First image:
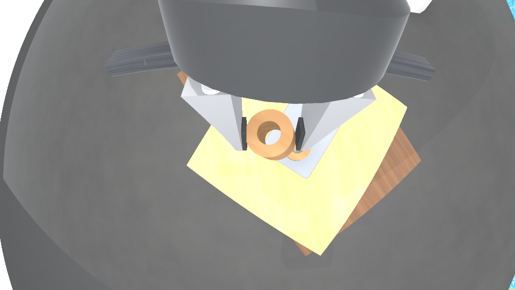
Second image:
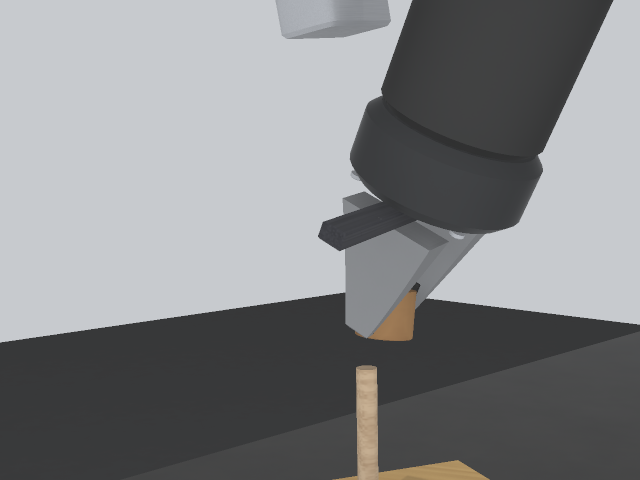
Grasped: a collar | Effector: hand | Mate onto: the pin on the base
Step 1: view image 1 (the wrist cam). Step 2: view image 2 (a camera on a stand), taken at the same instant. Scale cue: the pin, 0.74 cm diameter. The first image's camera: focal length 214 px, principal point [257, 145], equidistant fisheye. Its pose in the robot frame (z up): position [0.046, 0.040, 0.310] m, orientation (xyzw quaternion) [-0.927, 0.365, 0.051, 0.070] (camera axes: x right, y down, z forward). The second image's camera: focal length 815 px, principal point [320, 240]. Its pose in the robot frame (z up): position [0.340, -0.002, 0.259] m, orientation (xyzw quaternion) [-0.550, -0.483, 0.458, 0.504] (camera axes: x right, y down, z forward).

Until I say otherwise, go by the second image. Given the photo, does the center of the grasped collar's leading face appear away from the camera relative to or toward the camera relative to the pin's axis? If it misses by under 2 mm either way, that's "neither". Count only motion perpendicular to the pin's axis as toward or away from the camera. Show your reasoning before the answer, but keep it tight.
Lower end at [383, 336], pin at [366, 367]
Gap along the axis ≈ 9.0 mm
Pushed straight on, it lands at [383, 360]
Its miss has a component of 7.4 px away from the camera
Scale that way ≈ 0.63 px/mm
Offset = 7.4 / 0.63 = 11.7 mm
Answer: away
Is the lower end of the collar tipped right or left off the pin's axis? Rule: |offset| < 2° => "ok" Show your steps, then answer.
Lower end at [383, 336]
10 mm back along its center line: [385, 309]
If it were straight, that would be at [383, 309]
The difference has a component of 2.6 px right
At about 2.75 px/mm, that's 2.6 / 2.75 = 0.9 mm
Its tail end leans asin(0.9 / 10) = 5° that way, so its lower end points left
Answer: left
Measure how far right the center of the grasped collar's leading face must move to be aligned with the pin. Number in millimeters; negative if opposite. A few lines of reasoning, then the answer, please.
Lower end at [383, 336], pin at [366, 367]
Gap along the axis ≈ 9.0 mm
Pushed straight on, it lands at [383, 360]
Its miss has a component of 17.5 px right
Scale that way ≈ 2.79 px/mm
Offset = 17.5 / 2.79 = 6.3 mm
Answer: -6.3
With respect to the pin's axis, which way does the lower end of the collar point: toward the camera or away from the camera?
toward
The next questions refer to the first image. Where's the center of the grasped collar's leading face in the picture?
[275, 139]
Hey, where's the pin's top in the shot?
[300, 139]
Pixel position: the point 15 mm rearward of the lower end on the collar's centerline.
[269, 133]
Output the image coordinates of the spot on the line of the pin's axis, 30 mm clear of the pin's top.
[304, 130]
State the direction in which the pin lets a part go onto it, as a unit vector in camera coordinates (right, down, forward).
[0.15, 0.09, 0.99]
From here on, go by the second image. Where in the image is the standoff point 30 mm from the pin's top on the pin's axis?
[365, 283]
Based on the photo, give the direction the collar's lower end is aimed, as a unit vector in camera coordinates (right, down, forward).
[-0.08, 1.00, 0.03]
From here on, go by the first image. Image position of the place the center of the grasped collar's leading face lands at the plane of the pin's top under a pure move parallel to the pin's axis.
[276, 141]
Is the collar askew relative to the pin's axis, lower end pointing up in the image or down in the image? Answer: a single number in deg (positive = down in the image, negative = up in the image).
+3
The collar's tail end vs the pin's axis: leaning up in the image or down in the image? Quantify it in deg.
up, 3°
